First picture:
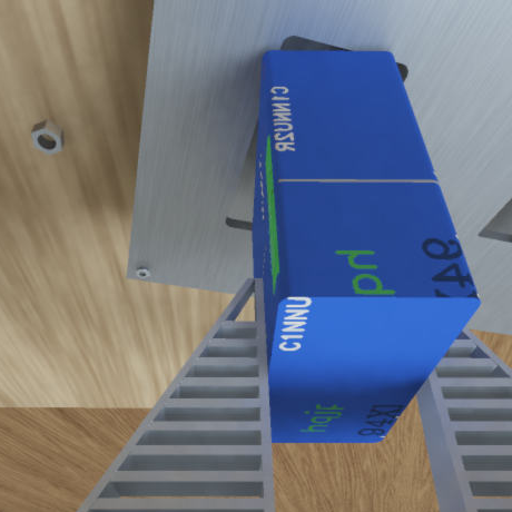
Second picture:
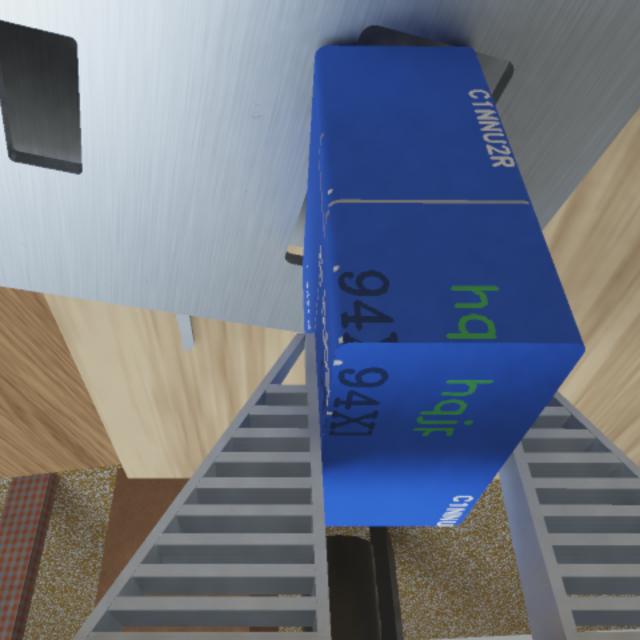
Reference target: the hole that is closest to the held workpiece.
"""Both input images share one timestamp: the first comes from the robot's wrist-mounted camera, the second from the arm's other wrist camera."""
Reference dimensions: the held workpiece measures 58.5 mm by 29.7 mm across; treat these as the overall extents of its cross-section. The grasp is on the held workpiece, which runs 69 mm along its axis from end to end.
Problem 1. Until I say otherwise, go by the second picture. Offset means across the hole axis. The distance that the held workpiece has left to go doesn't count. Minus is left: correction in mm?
1.9 mm

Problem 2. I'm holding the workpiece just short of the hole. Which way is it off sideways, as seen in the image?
Left.

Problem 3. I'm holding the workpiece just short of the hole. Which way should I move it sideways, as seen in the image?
Right.

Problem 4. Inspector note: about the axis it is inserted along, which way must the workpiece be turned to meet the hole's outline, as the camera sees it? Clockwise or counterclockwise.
clockwise
